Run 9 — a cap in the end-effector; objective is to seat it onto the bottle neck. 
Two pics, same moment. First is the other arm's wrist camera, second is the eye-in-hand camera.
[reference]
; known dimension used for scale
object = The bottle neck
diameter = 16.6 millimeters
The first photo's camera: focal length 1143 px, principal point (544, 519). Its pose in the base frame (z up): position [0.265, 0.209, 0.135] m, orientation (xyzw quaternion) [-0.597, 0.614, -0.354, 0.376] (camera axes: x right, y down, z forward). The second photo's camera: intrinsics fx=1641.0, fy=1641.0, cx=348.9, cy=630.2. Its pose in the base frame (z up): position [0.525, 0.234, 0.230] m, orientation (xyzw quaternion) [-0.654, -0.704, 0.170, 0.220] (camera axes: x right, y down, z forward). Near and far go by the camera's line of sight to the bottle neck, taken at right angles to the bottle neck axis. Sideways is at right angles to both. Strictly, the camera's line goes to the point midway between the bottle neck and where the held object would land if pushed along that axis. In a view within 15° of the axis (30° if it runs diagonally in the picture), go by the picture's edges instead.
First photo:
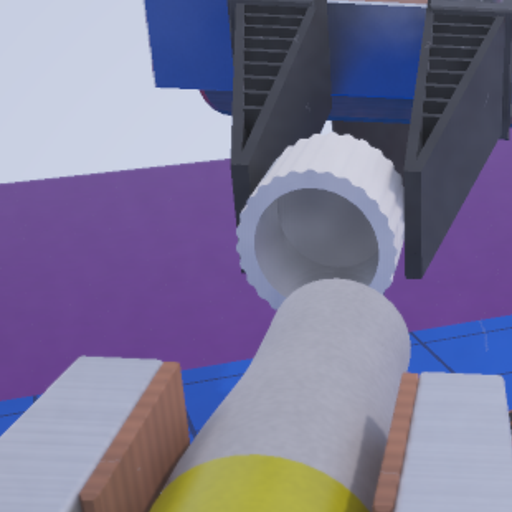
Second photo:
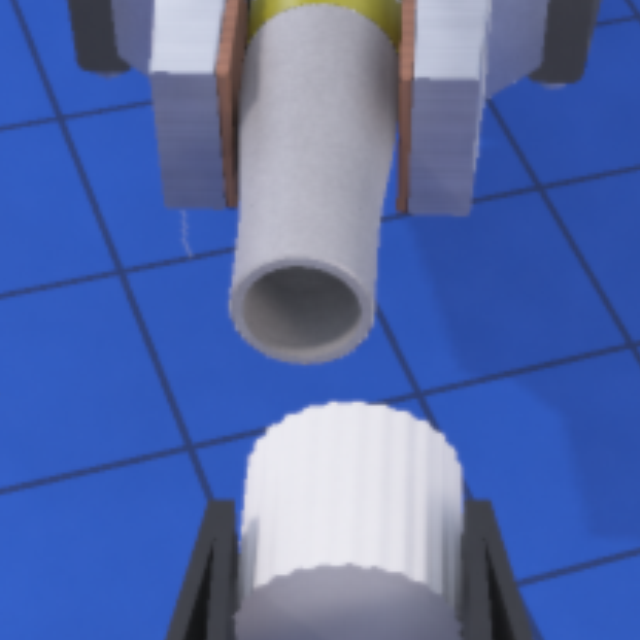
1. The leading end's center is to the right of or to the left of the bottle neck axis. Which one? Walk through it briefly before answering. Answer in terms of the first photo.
Leading end at (316, 250), bottle neck at (341, 343)
Gap along the axis ≈ 26.6 mm
Pushed straight on, it lands at (281, 326)
Its miss has a component of 62.4 px left
Scale that way ≈ 8.65 px/mm
Offset = 62.4 / 8.65 = 7.2 mm
So: Left
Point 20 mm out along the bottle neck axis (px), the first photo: (362, 282)
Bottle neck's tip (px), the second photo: (301, 312)
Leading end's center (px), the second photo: (354, 477)
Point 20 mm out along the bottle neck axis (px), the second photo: (290, 440)
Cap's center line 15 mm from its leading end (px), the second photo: (349, 592)
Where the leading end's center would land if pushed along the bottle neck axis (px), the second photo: (363, 302)

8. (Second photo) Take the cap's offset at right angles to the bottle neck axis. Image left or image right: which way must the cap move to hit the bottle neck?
Image left

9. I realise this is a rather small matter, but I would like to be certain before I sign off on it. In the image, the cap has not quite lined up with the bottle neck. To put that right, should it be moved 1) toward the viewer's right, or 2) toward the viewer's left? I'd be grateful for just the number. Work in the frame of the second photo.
2
